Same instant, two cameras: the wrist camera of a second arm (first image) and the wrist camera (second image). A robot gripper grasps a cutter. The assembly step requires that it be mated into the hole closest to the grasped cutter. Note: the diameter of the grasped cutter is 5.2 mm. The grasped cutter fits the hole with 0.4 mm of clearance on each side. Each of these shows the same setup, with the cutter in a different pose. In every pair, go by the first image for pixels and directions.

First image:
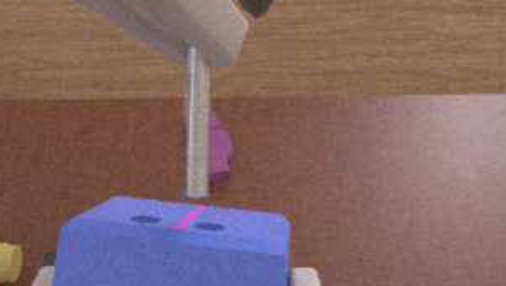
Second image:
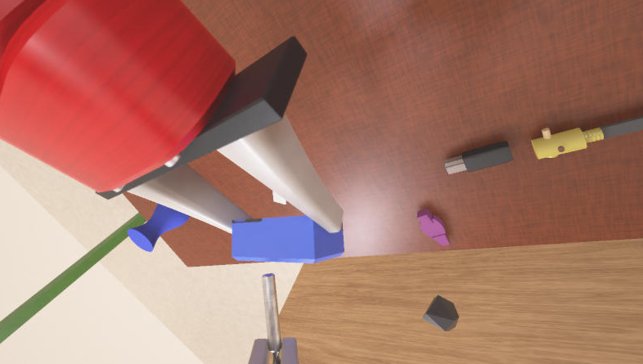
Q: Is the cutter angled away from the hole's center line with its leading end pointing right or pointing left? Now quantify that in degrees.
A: 3.8 degrees right

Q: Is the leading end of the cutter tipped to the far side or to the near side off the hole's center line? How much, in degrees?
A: 3.1 degrees to the near side

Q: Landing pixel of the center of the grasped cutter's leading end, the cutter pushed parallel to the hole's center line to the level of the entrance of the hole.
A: [192, 229]

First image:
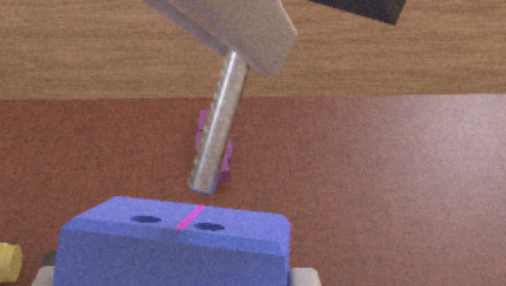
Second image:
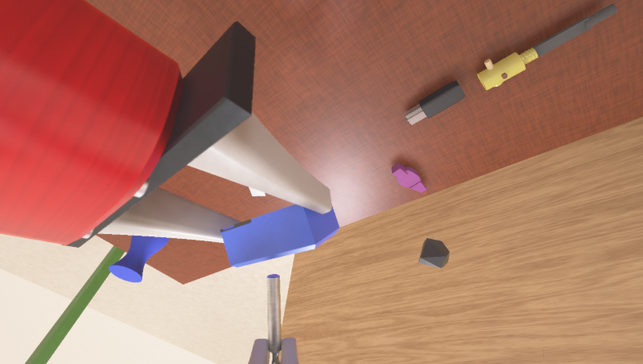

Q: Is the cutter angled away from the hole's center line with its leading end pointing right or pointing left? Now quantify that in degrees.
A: 12.0 degrees left

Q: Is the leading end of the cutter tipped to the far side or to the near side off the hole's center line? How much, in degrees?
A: 10.7 degrees to the far side

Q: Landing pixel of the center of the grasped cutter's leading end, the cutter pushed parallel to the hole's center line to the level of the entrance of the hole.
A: [197, 228]

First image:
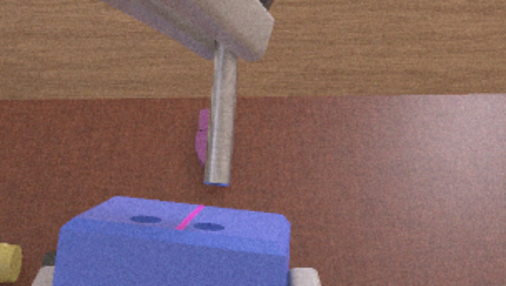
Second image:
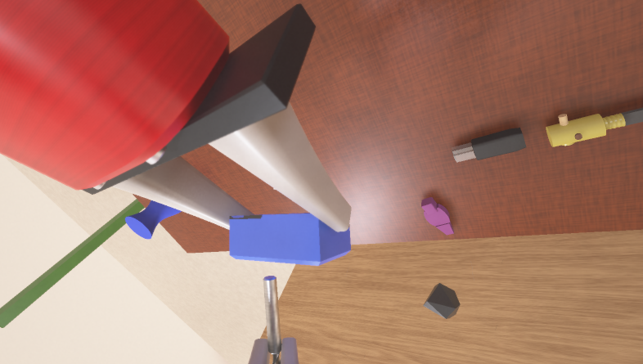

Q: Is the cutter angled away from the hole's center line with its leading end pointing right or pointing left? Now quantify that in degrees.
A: 0.0 degrees

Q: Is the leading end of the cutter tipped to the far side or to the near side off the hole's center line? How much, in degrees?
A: 4.3 degrees to the near side

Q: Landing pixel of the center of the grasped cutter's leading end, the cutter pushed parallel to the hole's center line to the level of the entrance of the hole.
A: [213, 225]
